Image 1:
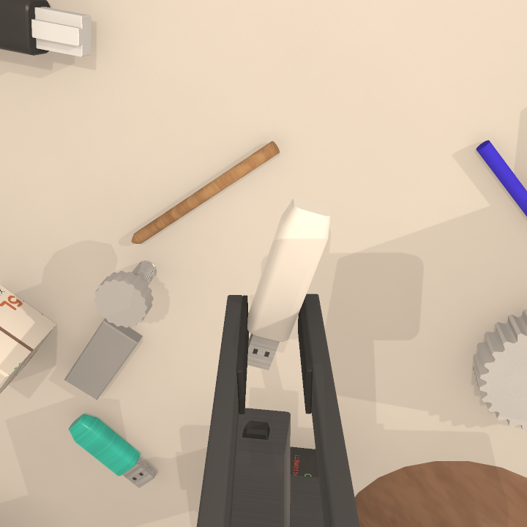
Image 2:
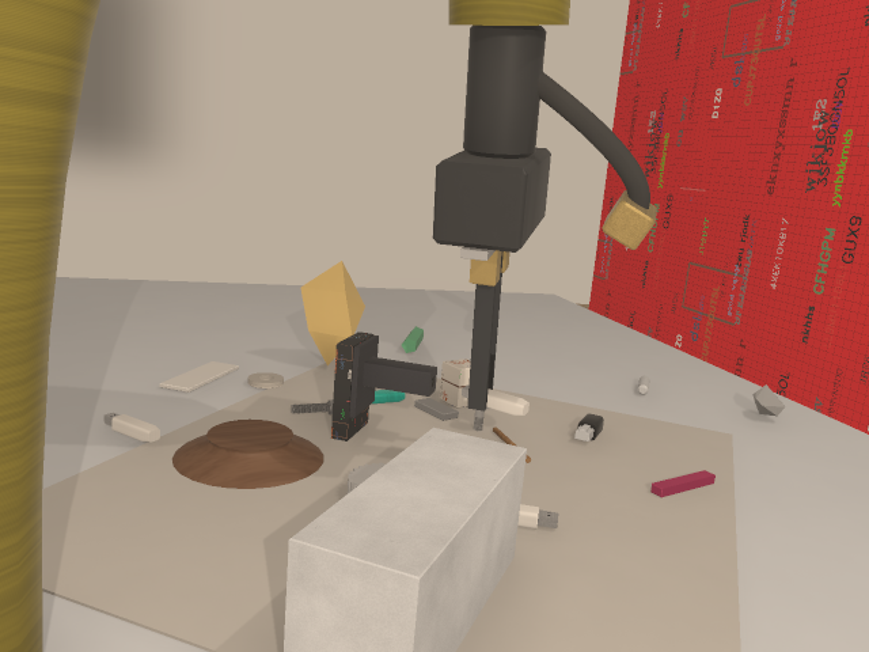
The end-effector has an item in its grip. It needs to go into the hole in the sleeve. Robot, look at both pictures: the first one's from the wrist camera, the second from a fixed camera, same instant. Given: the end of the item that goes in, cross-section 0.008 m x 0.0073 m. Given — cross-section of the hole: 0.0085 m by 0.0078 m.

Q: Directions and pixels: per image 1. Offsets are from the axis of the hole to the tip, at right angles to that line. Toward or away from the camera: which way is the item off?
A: Away from the camera

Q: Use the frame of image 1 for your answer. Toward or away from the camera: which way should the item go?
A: Toward the camera

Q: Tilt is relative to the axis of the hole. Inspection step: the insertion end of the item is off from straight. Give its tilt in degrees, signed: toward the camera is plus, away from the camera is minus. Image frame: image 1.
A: -2.4°

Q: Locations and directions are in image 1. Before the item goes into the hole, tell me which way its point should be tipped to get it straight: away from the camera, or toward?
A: Toward

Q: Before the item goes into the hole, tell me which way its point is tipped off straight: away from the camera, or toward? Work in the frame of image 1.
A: Away

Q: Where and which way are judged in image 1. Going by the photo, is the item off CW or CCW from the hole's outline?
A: It's off 8.3° CCW.

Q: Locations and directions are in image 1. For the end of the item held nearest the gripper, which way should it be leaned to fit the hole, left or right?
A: left

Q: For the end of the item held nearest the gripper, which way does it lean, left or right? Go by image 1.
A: right

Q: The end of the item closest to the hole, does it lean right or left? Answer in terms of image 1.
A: It leans left.
